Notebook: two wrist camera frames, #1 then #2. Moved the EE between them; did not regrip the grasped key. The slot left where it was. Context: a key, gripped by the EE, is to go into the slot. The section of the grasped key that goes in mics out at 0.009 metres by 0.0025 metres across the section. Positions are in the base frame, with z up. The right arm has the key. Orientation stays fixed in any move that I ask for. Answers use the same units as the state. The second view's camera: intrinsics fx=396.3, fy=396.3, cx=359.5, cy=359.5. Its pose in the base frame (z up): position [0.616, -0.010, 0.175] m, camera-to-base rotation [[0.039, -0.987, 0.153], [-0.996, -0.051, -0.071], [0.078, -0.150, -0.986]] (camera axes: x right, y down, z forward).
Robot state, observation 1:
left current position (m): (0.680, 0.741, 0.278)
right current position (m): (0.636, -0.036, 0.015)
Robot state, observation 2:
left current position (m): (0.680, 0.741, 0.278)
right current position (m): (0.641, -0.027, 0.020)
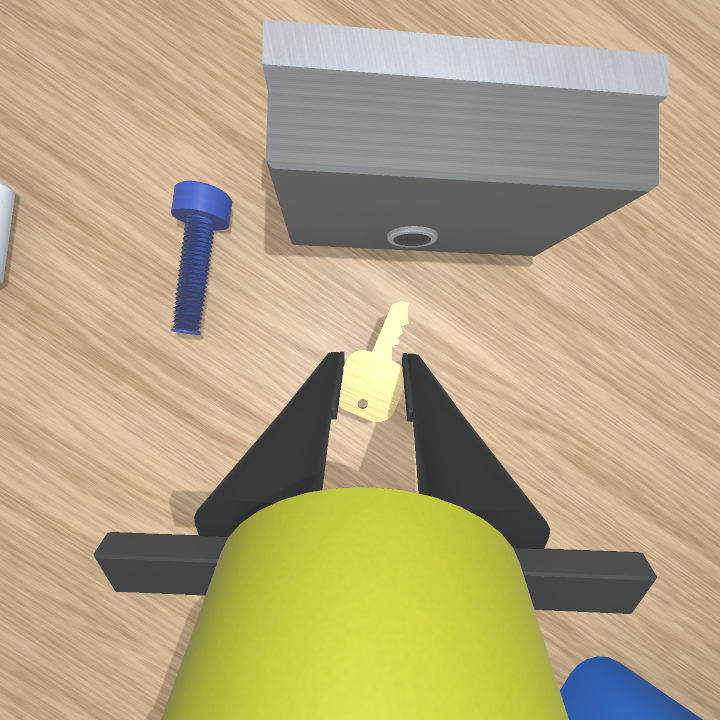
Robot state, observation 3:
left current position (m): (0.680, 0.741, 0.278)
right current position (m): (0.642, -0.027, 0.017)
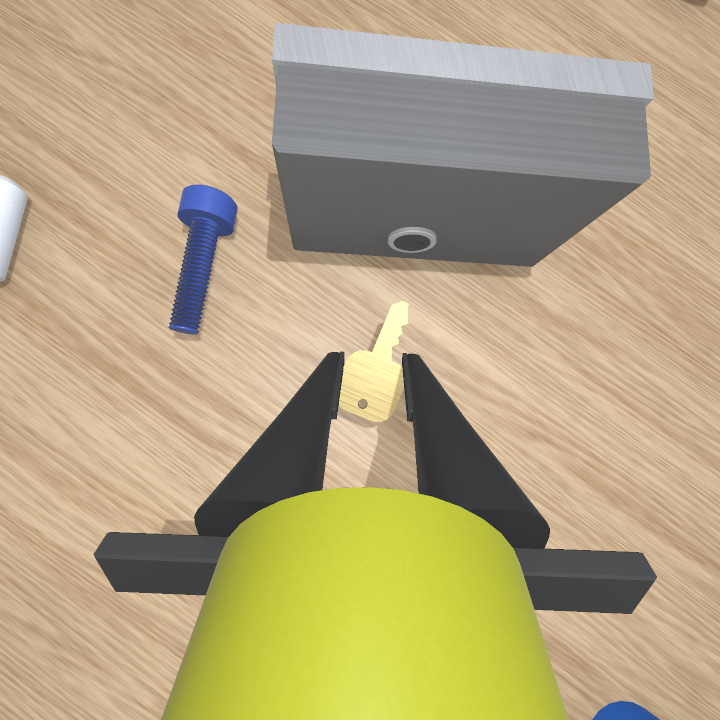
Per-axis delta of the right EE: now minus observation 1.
(0.006, 0.009, 0.002)
